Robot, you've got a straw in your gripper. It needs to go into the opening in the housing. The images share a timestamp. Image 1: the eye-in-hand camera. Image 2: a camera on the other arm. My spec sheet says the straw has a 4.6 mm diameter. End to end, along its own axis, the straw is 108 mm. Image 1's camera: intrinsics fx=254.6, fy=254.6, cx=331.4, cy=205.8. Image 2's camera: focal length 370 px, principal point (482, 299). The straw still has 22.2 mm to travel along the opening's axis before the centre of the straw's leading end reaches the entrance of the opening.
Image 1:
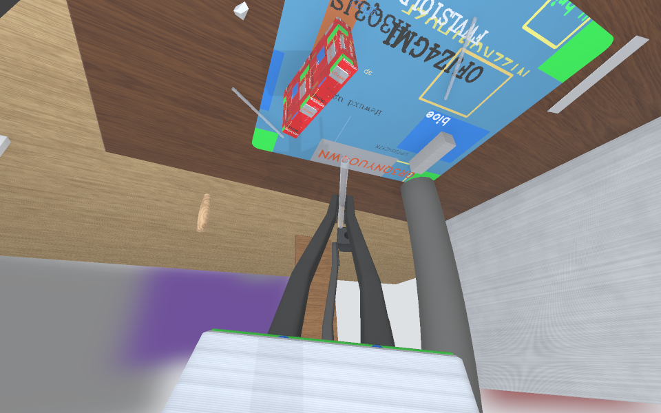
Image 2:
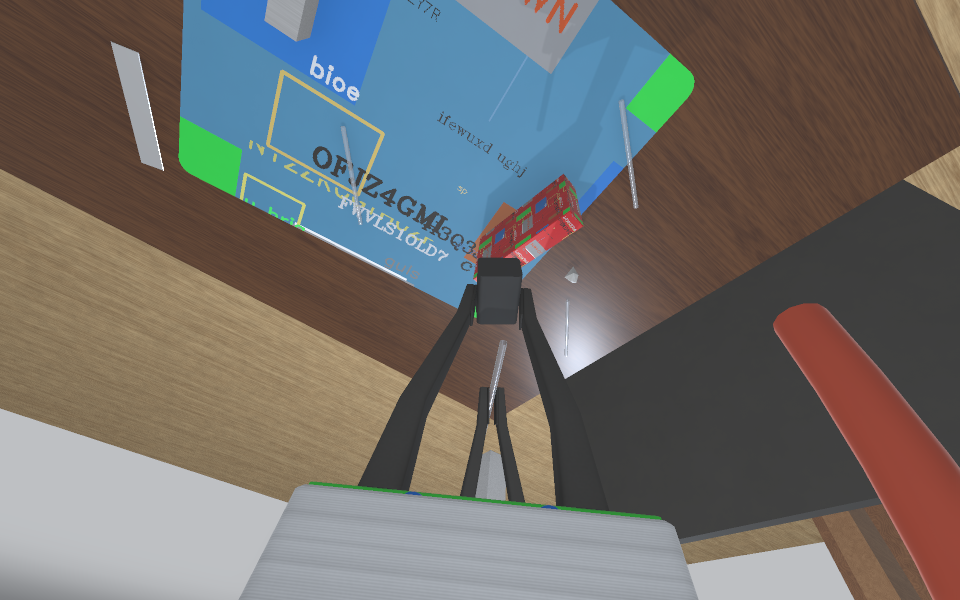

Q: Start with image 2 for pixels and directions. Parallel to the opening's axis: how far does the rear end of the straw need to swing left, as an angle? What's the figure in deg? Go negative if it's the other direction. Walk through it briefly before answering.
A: Tip at (503, 342)
50 mm back along its center line: (491, 394)
If it were straight, that would be at (498, 393)
The difference has a component of 6.2 px left
At about 1.44 px/mm, that's 6.2 / 1.44 = 4.3 mm
Its rear end leans asin(4.3 / 50) = 5° that way, so its tip points right
Answer: -5
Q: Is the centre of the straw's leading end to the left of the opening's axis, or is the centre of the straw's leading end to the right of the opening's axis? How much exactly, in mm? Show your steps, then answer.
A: Tip at (503, 342), opening at (495, 316)
Gap along the axis ≈ 22.2 mm
Pushed straight in, it lands at (506, 314)
Its miss has a component of 10.5 px right
Scale that way ≈ 1.75 px/mm
Offset = 10.5 / 1.75 = 6.0 mm
Answer: 6.0 mm right
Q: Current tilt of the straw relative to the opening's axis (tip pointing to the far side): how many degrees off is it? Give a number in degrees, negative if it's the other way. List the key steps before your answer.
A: Tip at (503, 342)
50 mm back along its center line: (491, 394)
If it were straight, that would be at (498, 393)
The difference has a component of 1.2 px to the near side
At about 1.17 px/mm, that's 1.2 / 1.17 = 1.0 mm
Its rear end leans asin(1.0 / 50) = 1° that way, so its tip points to the far side
Answer: 1
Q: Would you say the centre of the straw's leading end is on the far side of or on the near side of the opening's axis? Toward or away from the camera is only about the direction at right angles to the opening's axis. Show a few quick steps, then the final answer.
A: Image 2: tip at (503, 342), opening at (495, 316)
Image 1: tip at (340, 226), opening at (347, 235)
Let g be the gap along the axis, d the offset away from image 2's camera, and s the offset to the right in image 2
s ≈ 6.0 mm
In image 2 it looks 15.6 mm out along the axis: 0.76 g - 0.65 d + 0.01 s = 15.6
In image 1 it looks 9.2 mm out along the axis: 0.32 g + 0.95 d + 0.01 s = 9.2
Solving: g = 22.3 mm, d = 2.1 mm
Answer: far side
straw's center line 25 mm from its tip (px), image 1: (341, 216)
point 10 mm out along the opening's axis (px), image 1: (347, 231)
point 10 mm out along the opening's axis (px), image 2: (494, 328)
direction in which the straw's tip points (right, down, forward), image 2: [0.13, -0.79, -0.60]
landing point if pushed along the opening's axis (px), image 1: (341, 233)
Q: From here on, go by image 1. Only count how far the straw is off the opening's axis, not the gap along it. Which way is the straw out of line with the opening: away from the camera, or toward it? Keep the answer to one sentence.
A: It is out of line away from the camera.
